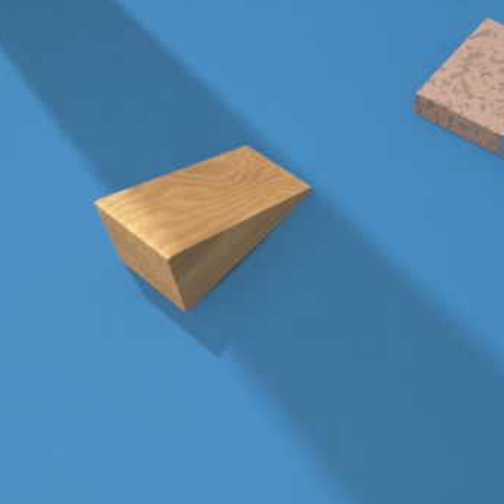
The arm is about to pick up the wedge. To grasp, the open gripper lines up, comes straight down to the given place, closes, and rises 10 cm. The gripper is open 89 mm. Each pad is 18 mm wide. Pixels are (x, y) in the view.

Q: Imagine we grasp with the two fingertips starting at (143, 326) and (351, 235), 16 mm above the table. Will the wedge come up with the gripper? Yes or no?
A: No
